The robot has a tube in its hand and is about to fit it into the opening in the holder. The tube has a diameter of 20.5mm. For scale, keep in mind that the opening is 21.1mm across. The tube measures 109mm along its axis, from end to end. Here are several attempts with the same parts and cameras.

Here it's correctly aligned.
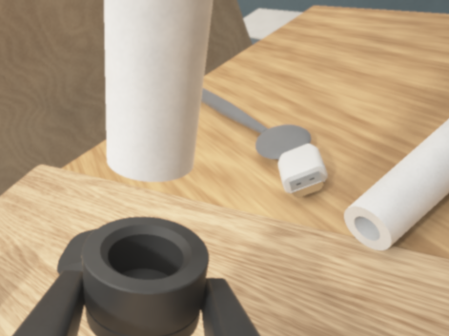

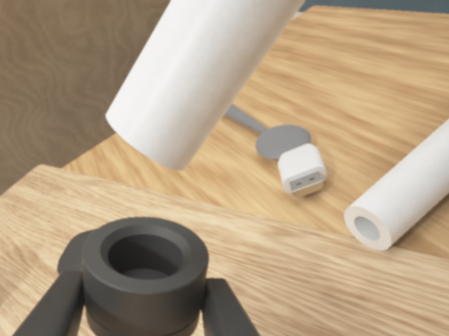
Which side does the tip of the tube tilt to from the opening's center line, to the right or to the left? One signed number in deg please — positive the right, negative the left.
-30
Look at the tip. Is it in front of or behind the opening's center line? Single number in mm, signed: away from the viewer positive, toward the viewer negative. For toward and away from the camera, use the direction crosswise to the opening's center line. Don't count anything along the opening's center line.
-5.0
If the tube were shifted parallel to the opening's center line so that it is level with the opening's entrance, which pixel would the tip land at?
(142, 261)

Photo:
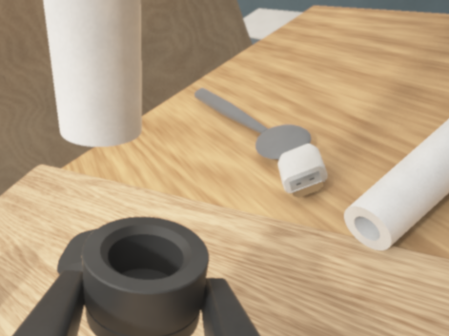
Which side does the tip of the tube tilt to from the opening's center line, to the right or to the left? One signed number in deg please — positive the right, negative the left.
2
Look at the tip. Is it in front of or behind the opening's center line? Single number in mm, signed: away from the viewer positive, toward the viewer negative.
13.4
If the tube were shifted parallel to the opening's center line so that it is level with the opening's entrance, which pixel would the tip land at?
(103, 222)

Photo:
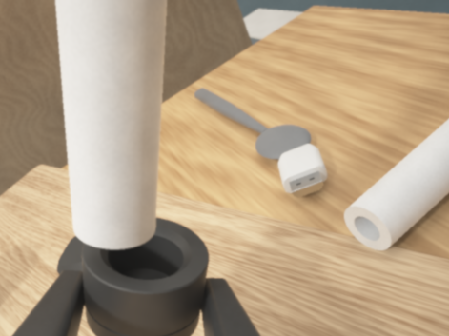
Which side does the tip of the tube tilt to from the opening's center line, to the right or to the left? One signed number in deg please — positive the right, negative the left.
1
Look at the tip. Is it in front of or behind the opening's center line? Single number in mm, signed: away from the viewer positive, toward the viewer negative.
-4.0
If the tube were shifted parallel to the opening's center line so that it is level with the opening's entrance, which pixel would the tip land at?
(115, 258)

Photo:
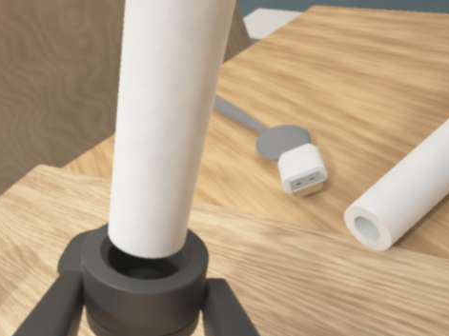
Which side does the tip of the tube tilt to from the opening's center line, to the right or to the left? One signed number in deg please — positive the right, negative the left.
-4
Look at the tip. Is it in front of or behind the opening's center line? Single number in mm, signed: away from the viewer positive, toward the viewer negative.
0.2
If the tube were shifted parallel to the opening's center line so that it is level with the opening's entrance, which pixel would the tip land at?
(146, 249)

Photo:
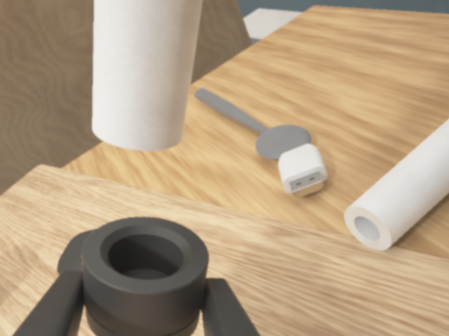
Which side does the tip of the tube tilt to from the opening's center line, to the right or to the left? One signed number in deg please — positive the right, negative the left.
-3
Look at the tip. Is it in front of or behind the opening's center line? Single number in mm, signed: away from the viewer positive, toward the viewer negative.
0.5
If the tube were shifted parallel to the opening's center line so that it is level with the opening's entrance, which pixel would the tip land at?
(134, 248)

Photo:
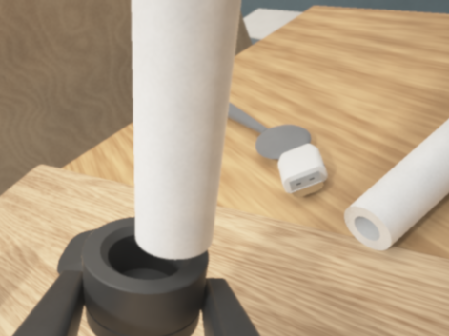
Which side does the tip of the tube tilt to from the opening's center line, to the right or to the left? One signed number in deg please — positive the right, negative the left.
2
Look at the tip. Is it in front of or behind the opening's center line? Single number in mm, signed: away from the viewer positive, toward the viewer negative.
-0.9
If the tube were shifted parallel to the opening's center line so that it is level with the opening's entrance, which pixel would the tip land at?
(172, 254)

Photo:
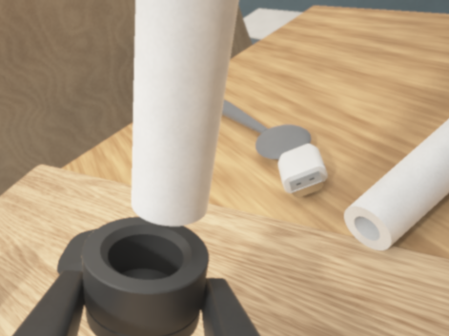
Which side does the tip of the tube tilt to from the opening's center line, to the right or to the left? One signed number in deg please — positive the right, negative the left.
0
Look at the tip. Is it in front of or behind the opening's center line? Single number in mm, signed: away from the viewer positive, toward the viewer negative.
6.0
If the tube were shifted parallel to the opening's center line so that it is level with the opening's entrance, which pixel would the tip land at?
(166, 238)
